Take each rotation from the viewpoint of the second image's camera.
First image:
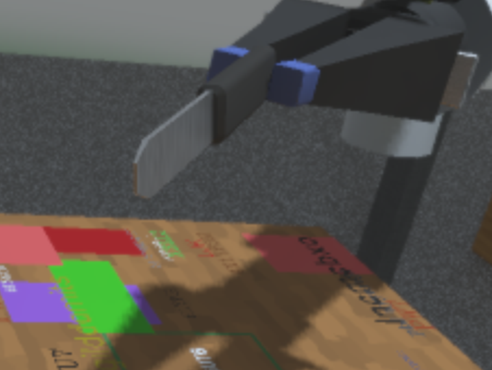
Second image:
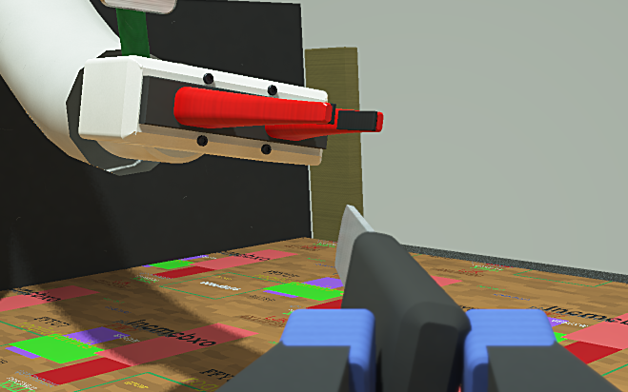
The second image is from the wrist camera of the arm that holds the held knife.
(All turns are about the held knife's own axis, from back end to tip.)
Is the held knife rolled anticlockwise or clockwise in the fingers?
Clockwise
